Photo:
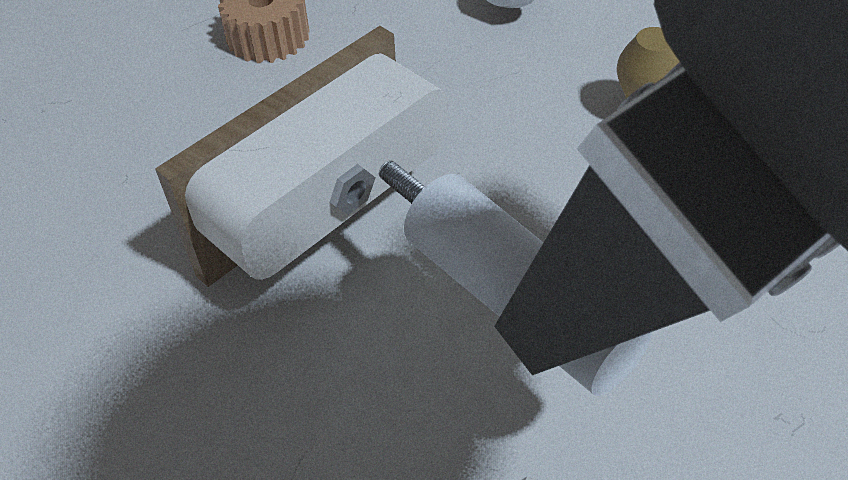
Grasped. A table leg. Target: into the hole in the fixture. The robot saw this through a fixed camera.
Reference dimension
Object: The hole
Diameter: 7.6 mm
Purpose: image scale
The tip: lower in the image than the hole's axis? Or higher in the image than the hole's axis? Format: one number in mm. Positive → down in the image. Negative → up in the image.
-10

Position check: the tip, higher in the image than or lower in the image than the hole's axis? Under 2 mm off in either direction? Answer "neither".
Higher

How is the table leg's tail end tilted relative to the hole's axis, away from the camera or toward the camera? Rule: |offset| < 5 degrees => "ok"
Toward

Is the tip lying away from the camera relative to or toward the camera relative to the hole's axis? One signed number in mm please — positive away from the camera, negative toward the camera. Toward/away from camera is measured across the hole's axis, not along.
-6

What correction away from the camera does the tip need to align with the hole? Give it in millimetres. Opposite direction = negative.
6

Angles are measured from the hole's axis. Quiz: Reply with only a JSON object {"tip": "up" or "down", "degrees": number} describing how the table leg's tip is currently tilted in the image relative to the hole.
{"tip": "up", "degrees": 4}

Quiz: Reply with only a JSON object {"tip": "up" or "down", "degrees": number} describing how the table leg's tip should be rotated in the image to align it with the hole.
{"tip": "down", "degrees": 4}

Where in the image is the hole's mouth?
(356, 192)

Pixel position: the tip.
(386, 169)

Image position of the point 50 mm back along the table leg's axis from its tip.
(513, 273)

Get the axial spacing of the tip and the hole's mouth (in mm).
8 mm

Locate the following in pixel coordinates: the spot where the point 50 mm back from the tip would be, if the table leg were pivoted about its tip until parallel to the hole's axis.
(528, 268)

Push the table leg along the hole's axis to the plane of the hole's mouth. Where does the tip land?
(367, 155)
